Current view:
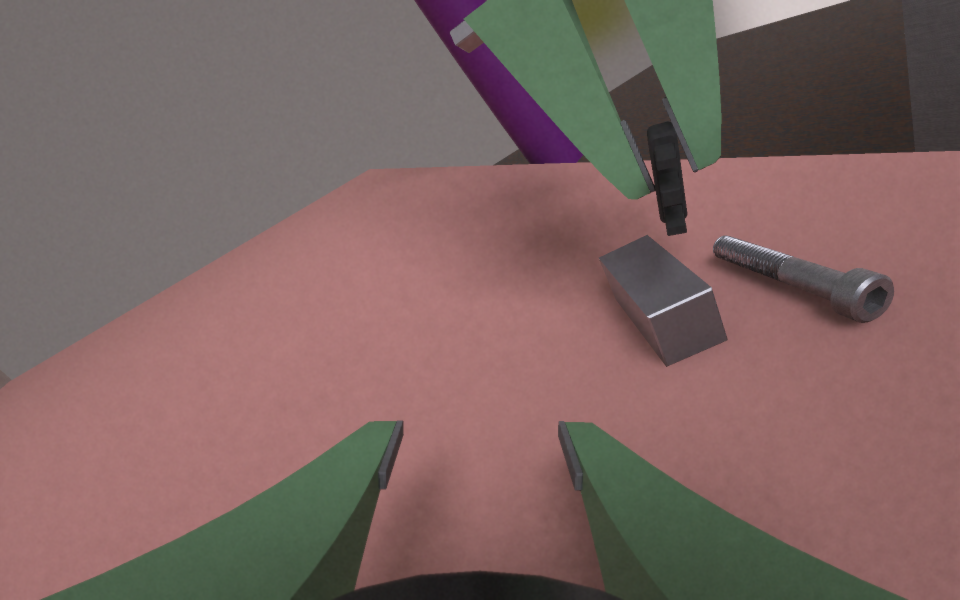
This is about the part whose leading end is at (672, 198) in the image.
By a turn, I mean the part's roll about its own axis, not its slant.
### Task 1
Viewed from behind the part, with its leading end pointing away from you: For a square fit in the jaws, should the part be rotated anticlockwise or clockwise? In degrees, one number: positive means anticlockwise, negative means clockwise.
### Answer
-15

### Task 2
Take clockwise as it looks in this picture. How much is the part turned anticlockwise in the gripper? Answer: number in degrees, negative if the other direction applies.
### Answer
-15

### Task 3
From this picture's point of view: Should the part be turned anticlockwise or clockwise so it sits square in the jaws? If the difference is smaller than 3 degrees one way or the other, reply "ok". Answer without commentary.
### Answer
anticlockwise
